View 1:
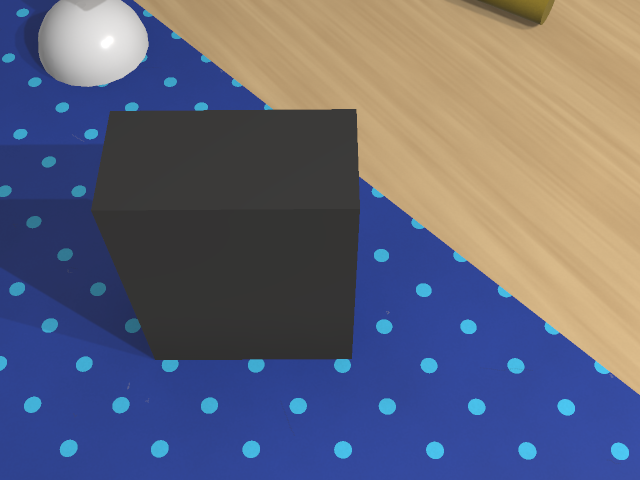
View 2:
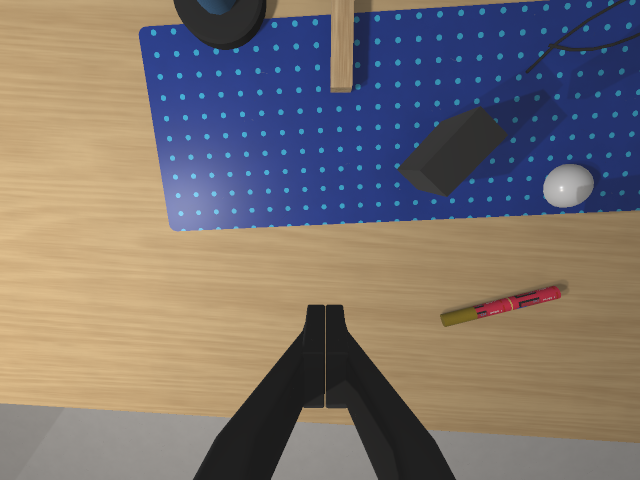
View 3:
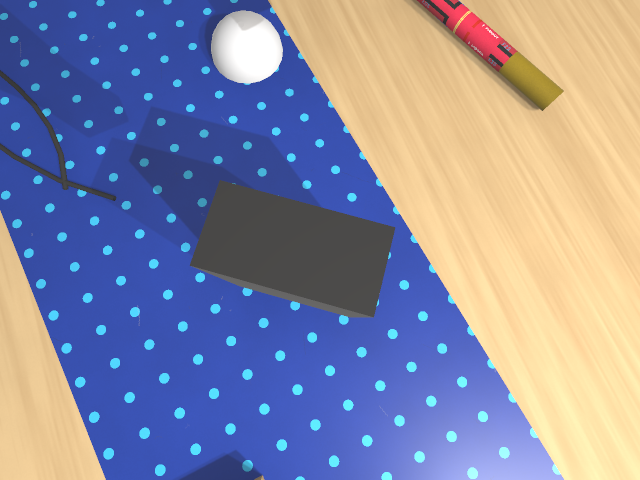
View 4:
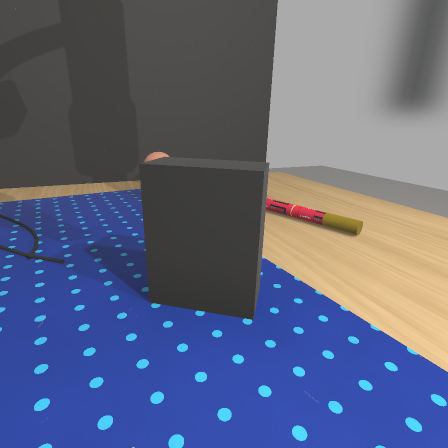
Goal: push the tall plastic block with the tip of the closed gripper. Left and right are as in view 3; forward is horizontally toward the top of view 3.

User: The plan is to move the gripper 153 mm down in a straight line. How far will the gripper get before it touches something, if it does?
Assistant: All the way
